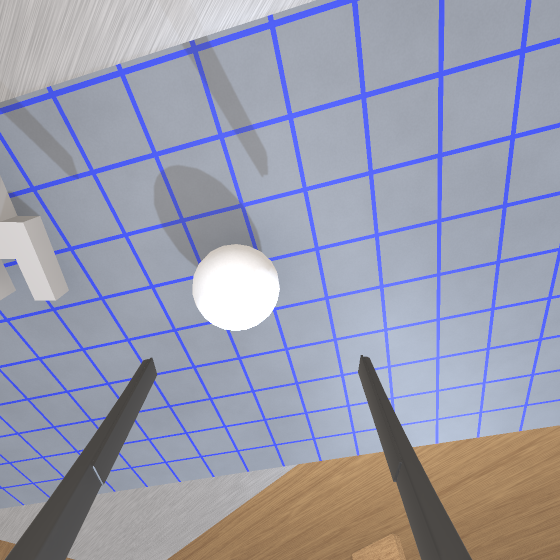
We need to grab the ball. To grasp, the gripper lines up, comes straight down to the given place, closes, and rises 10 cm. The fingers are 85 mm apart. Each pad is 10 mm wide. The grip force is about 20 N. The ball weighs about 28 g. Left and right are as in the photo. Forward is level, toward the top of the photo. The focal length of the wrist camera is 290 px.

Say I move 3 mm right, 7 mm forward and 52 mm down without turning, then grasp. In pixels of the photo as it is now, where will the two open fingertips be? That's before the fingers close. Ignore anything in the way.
(192, 289) and (343, 287)

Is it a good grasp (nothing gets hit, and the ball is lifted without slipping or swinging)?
Yes
